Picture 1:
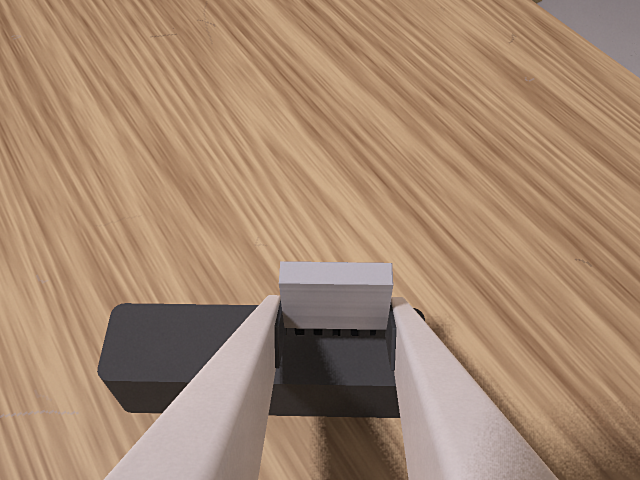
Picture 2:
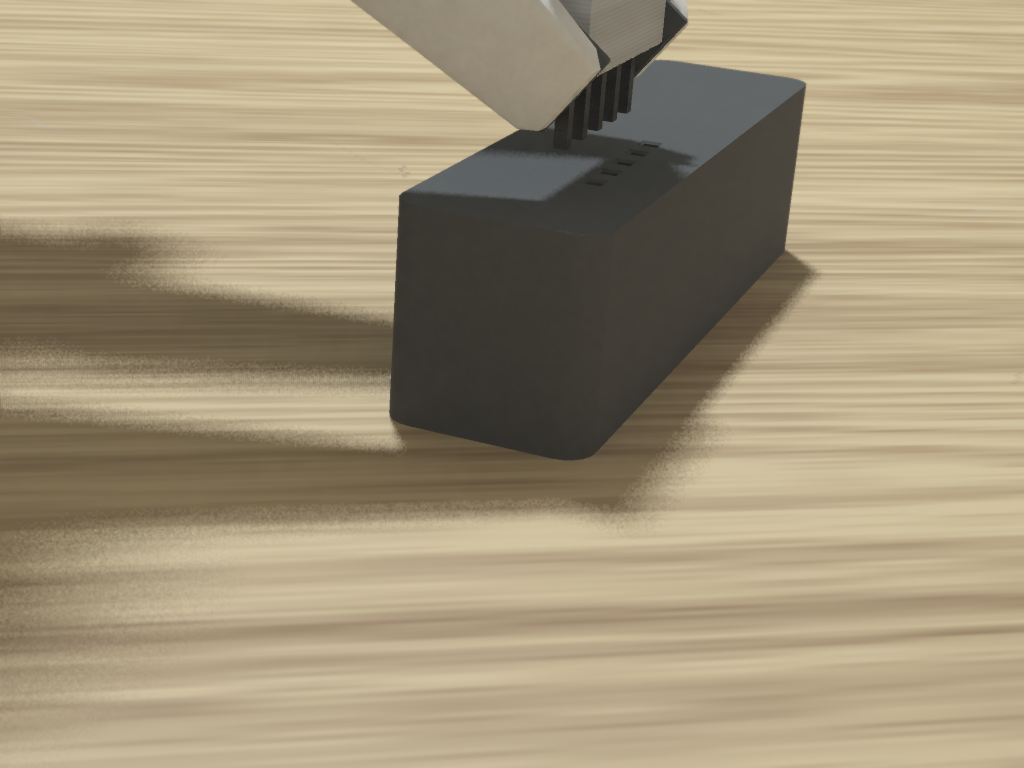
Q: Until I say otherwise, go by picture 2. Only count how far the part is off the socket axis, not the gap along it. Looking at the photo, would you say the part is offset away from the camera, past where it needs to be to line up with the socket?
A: No
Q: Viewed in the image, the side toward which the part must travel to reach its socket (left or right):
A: Right
